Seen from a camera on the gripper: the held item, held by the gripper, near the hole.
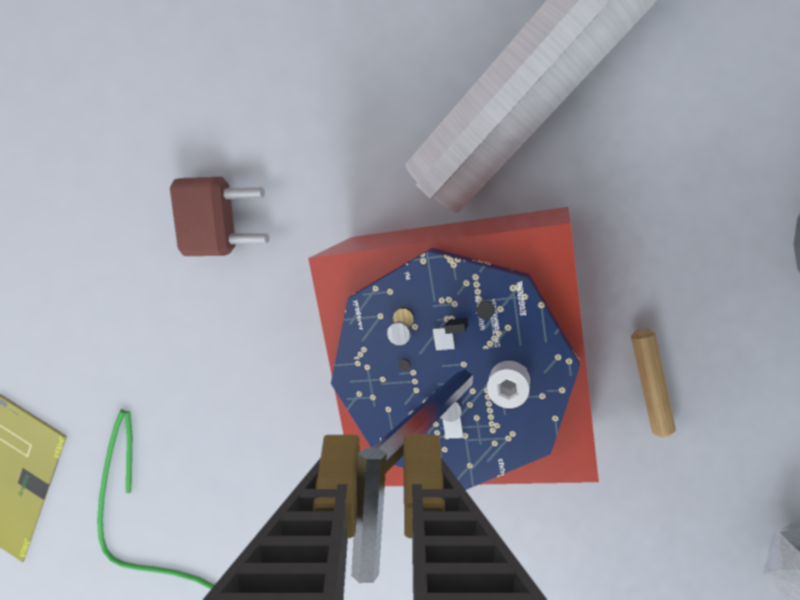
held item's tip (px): (464, 378)
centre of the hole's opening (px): (507, 388)
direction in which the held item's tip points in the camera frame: [0.37, -0.13, 0.92]
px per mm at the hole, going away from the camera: 3.0
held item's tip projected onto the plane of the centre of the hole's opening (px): (470, 364)
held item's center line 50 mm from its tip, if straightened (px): (431, 464)

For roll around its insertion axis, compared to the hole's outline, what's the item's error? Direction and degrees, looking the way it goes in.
Clockwise 12°

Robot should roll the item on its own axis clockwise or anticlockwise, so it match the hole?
anticlockwise

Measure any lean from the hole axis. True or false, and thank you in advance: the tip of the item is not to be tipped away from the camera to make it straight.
True

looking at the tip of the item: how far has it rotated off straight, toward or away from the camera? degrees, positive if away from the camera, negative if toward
+4°

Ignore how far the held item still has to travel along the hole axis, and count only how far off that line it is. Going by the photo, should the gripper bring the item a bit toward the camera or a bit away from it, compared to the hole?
A bit away from the camera, 4.2 mm.

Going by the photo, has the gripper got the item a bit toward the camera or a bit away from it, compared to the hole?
A bit toward the camera, 4.2 mm.
